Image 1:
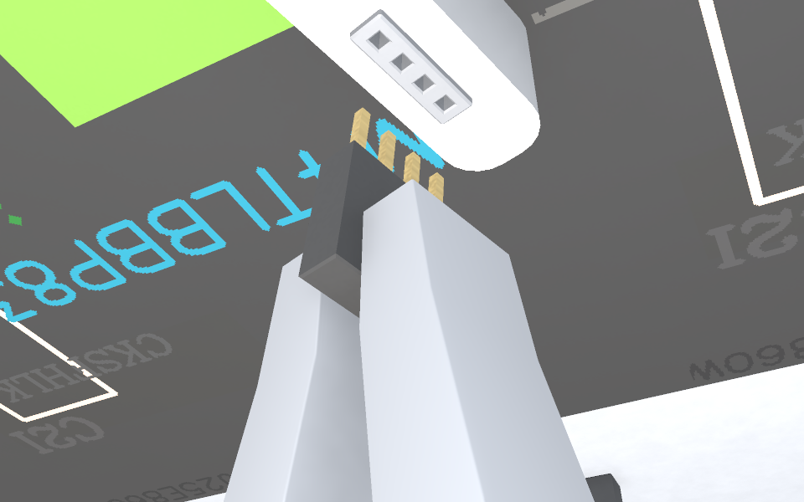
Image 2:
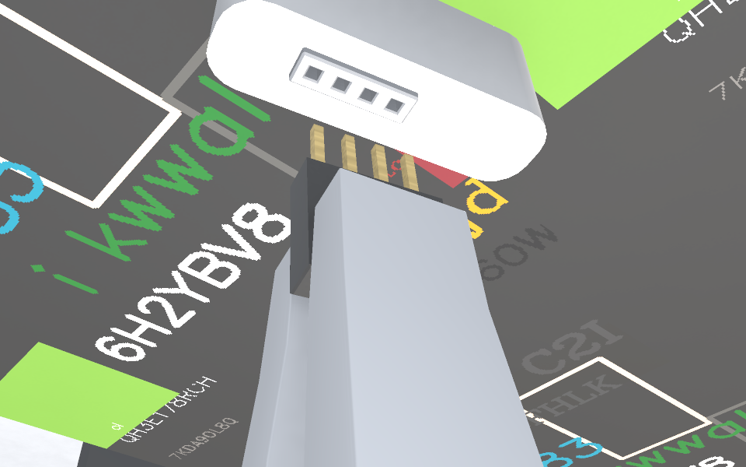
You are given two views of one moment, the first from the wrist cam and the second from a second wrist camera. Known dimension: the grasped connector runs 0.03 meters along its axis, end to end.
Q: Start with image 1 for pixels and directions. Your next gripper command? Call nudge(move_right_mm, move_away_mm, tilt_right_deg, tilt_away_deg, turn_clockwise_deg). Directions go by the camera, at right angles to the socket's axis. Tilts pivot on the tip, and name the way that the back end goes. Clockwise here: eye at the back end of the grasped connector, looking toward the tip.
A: nudge(1.5, -1.3, 2, 0, 1)
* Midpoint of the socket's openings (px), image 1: [413, 74]
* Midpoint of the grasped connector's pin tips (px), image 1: [400, 146]
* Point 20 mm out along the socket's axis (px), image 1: [411, 161]
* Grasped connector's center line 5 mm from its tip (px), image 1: [398, 170]
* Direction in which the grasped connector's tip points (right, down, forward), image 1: [0.07, -0.73, 0.68]
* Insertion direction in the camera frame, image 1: [0.03, -0.74, 0.67]
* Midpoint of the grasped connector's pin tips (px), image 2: [362, 143]
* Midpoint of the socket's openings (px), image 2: [354, 90]
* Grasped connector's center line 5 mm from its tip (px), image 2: [364, 166]
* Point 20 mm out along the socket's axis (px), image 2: [357, 172]
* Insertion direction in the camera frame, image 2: [-0.03, -0.74, 0.67]
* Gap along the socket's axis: 15 mm
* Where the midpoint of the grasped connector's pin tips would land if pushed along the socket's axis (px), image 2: [360, 82]
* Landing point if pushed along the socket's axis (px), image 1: [403, 80]

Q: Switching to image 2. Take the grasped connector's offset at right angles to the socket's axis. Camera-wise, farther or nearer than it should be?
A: Nearer
